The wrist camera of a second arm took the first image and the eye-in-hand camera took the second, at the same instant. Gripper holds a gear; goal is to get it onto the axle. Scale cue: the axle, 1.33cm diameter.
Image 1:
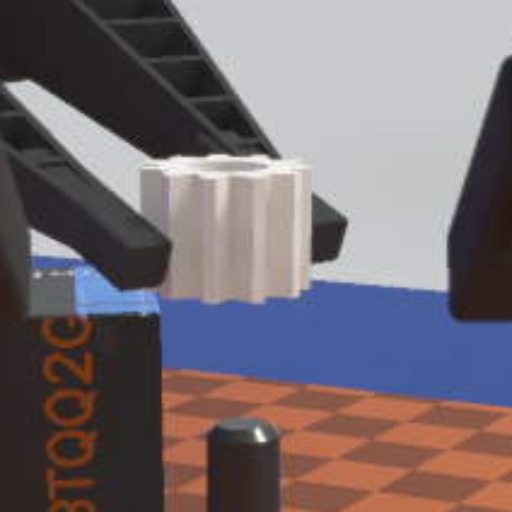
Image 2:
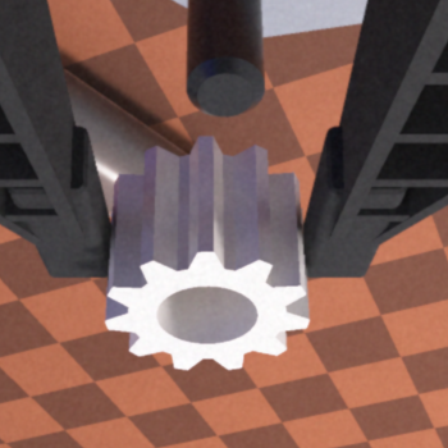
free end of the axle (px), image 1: (243, 423)
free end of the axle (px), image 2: (225, 95)
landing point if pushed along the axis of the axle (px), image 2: (207, 92)
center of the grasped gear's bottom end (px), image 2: (207, 204)
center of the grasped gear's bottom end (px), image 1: (225, 286)
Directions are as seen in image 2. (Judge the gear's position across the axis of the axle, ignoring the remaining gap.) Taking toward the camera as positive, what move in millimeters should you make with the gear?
-1 mm
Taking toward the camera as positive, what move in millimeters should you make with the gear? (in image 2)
-1 mm
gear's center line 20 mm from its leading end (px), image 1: (225, 171)
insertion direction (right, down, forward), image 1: [0.01, 0.96, 0.27]
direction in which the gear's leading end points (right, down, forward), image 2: [0.00, -0.84, 0.54]
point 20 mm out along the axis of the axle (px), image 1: (242, 312)
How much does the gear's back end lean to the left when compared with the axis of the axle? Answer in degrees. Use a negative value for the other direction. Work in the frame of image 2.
0
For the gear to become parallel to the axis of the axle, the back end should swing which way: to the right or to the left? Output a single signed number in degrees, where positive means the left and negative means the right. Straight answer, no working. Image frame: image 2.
0
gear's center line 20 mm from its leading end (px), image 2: (207, 311)
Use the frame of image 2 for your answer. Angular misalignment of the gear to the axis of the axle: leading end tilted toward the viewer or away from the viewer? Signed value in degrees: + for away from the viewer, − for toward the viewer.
-1
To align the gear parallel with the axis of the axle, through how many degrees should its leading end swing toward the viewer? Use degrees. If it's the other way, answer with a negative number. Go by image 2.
-1
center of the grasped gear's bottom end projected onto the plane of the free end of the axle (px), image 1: (226, 425)
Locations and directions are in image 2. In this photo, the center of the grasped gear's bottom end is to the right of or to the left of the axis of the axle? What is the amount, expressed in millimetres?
left, 3 mm
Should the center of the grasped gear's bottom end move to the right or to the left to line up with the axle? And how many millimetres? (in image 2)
right, 3 mm
